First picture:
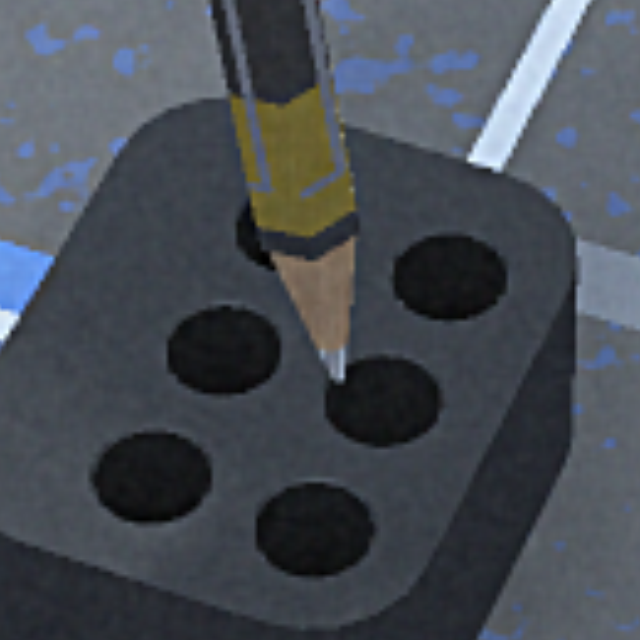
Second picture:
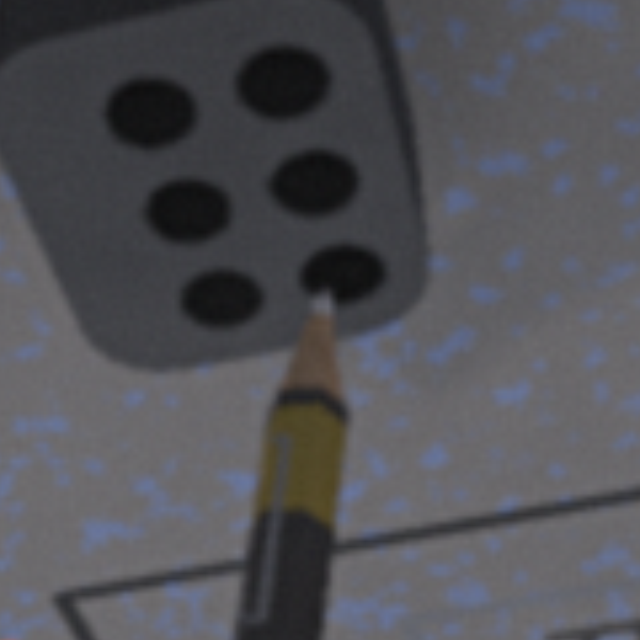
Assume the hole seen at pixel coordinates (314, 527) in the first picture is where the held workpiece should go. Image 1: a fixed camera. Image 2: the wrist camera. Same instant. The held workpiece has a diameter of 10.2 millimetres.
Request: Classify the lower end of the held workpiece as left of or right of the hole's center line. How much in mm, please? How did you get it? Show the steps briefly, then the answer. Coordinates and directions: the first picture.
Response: Leading end at (338, 378), hole at (314, 527)
Gap along the axis ≈ 11.1 mm
Pushed straight in, it lands at (342, 453)
Its miss has a component of 31.5 px right
Scale that way ≈ 10.79 px/mm
Offset = 31.5 / 10.79 = 2.9 mm
Answer: 2.9 mm right

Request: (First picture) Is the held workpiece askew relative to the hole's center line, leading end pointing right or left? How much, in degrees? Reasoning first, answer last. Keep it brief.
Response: Leading end at (338, 378)
30 mm back along its center line: (291, 135)
If it were straight, that would be at (329, 155)
The difference has a component of 37.1 px left
At about 11.67 px/mm, that's 37.1 / 11.67 = 3.2 mm
Its tail end leans asin(3.2 / 30) = 6° that way, so its leading end points right
Answer: 6° right

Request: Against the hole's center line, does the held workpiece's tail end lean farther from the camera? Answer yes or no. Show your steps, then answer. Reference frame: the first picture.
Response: If it were straight, the held workpiece would be seen about 39° from end-on
It's seen about 45° from end-on
Its tail end leans 45 - 39 = 6° farther from the camera, so its leading end points closer to the camera
Answer: yes

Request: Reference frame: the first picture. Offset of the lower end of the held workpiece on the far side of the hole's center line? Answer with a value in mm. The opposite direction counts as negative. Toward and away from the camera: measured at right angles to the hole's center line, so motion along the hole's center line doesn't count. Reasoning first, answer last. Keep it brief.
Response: The first picture: leading end at (338, 378), hole at (314, 527)
The second picture: leading end at (324, 292), hole at (342, 276)
Let g be the gap along the axis, d the offset away from the first picture's camera, and s the offset to the right in the first picture
s ≈ 2.9 mm
In the first picture it looks 13.4 mm out along the axis: 0.6 g + 0.8 d = 13.4
In the second picture it looks 1.8 mm out along the axis: 0.71 g - 0.58 d - 0.4 s = 1.8
Solving: g = 11.1 mm, d = 8.4 mm
Answer: 8.4

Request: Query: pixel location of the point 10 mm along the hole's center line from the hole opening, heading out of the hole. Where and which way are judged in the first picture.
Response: (310, 460)

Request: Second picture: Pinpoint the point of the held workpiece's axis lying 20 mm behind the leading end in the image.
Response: (307, 413)

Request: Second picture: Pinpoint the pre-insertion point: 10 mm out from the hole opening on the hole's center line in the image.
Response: (346, 332)

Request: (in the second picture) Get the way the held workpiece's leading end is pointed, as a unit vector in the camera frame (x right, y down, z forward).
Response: [0.15, -0.80, 0.58]

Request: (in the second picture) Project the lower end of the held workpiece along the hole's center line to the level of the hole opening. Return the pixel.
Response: (320, 230)

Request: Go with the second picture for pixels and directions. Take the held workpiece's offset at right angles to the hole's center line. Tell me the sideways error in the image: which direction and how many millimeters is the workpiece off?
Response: Left, 2.5 mm

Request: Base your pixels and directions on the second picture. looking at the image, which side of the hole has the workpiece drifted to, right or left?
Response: left
